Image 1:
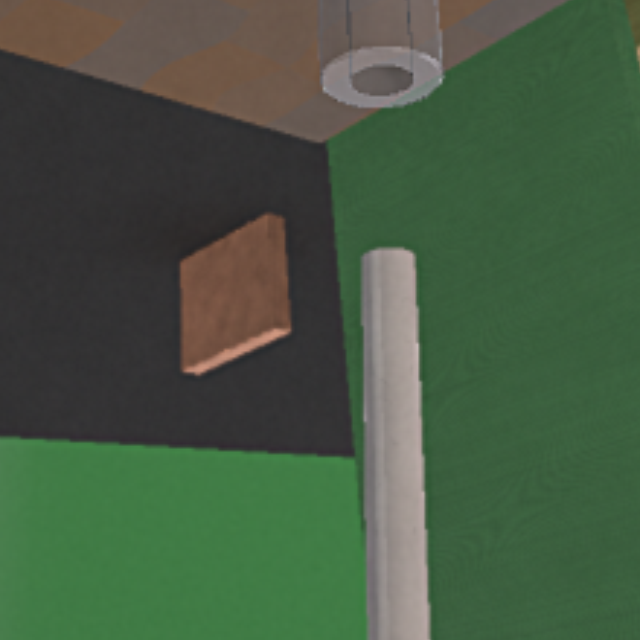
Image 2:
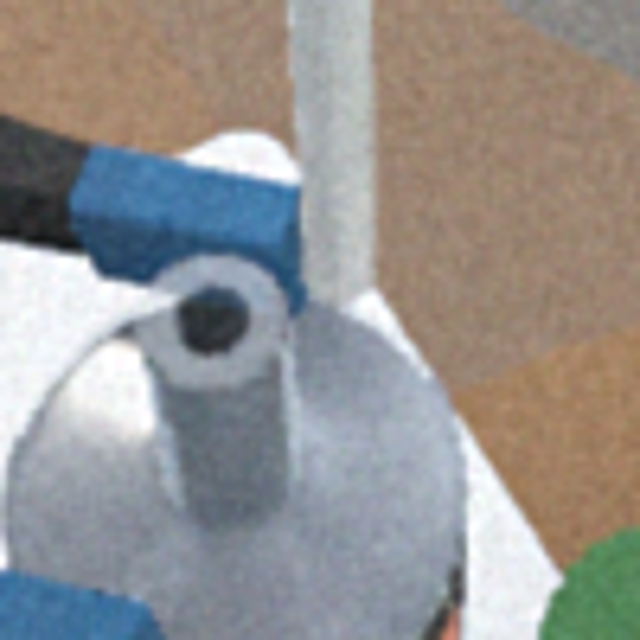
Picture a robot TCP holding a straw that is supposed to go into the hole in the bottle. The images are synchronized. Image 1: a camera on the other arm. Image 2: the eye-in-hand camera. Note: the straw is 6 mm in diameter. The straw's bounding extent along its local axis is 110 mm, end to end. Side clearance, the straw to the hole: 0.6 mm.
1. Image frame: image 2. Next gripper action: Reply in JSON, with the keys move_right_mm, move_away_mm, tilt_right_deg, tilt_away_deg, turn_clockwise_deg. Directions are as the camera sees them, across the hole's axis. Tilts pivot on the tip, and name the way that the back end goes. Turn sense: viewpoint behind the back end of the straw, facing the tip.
{"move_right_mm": -11.5, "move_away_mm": 5.2, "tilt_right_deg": 0, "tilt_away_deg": 1, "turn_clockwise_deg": 0}
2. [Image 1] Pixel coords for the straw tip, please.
(388, 257)
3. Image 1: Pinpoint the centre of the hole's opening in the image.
(382, 81)
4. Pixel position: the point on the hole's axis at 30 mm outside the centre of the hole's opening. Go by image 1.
(395, 348)
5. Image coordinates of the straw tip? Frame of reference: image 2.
(340, 273)
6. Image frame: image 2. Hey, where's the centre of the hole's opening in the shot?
(212, 321)
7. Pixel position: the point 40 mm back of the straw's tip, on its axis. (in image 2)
(331, 23)
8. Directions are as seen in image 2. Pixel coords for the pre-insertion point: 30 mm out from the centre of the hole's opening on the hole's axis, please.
(188, 151)
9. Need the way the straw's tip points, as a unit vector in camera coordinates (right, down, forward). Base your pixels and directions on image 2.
[-0.04, 0.60, 0.80]
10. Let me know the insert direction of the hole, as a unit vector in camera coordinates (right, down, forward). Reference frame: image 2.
[-0.03, 0.62, 0.79]
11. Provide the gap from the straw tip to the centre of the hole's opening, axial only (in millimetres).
15.9 mm
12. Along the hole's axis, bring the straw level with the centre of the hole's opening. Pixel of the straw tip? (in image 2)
(344, 358)
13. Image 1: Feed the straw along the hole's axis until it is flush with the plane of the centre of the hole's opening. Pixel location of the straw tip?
(382, 131)
